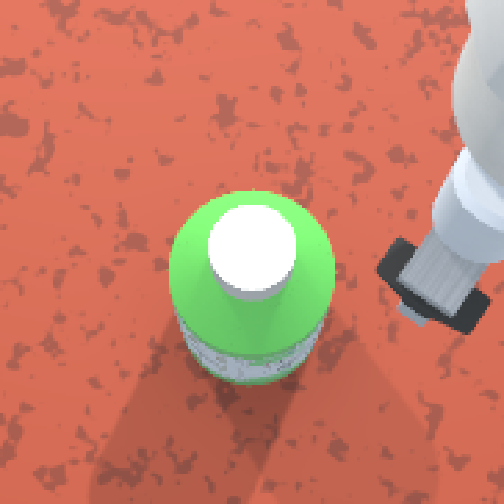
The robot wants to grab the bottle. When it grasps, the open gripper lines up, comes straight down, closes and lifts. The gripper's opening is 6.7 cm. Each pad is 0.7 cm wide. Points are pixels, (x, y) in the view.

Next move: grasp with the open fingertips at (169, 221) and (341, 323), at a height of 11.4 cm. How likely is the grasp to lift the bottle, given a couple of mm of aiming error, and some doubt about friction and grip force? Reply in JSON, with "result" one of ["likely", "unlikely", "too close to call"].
{"result": "likely"}
